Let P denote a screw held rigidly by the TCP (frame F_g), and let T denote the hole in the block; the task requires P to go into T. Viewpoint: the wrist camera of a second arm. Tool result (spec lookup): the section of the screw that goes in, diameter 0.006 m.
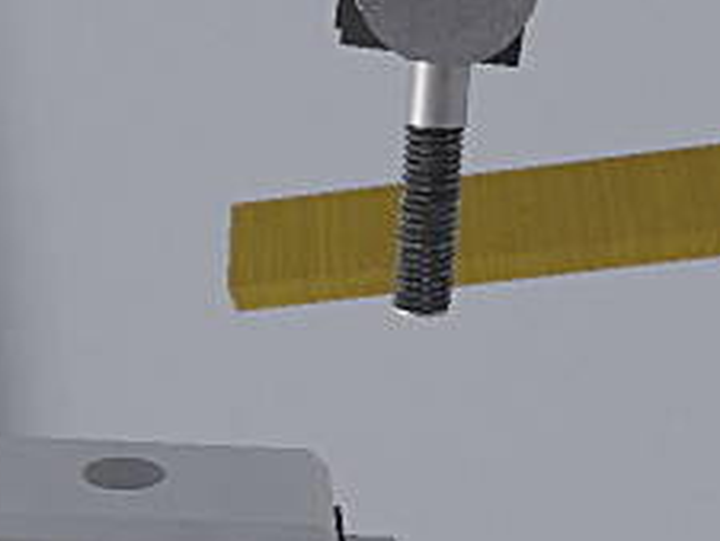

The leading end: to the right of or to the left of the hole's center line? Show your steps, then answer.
Leading end at (420, 309), hole at (123, 473)
Gap along the axis ≈ 9.4 mm
Pushed straight in, it lands at (413, 399)
Its miss has a component of 283.4 px to the right
Scale that way ≈ 10.77 px/mm
Offset = 283.4 / 10.77 = 26.3 mm
Final answer: Right
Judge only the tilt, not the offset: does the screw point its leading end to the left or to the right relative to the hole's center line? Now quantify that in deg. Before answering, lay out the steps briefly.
Leading end at (420, 309)
20 mm back along its center line: (436, 108)
If it were straight, that would be at (436, 108)
The difference has a component of 0.0 px to the right
At about 10.5 px/mm, that's 0.0 / 10.5 = 0.0 mm
Its tail end leans asin(0.0 / 20) = 0° that way
Final answer: 0°
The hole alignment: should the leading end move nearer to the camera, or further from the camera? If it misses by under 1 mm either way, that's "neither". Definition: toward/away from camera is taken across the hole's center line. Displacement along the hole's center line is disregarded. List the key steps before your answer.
Leading end at (420, 309), hole at (123, 473)
Gap along the axis ≈ 9.4 mm
Pushed straight in, it lands at (413, 399)
Its miss has a component of 90.1 px further from the camera
Scale that way ≈ 3.99 px/mm
Offset = 90.1 / 3.99 = 22.6 mm
Final answer: Nearer
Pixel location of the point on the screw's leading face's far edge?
(418, 300)
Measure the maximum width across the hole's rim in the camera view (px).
84 px
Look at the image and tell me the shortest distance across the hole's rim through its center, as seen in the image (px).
33 px
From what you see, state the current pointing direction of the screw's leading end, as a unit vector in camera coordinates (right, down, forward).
[-0.06, 0.97, 0.25]
